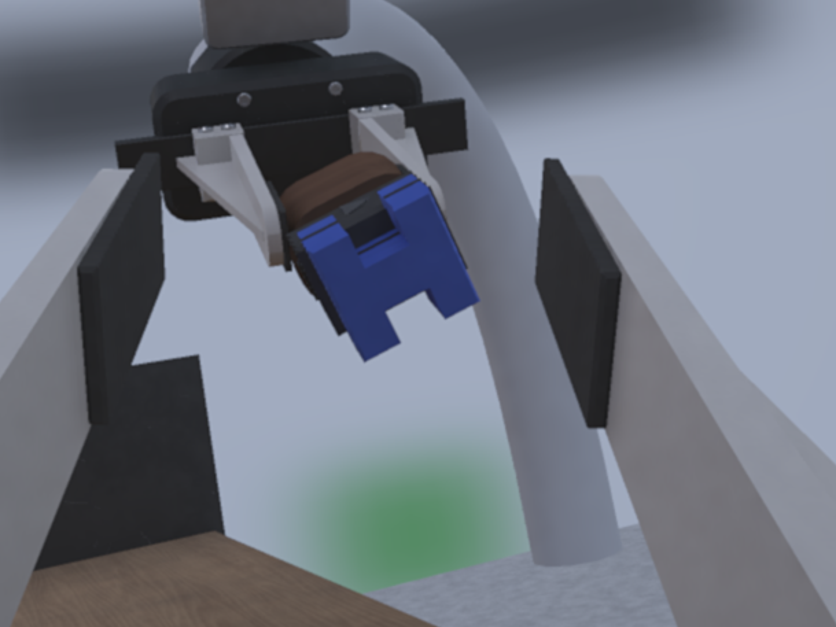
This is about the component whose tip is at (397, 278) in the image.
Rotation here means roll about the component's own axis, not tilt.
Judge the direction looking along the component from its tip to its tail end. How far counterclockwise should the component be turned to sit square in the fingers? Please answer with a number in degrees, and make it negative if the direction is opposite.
-20

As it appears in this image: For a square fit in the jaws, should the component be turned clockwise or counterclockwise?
Clockwise
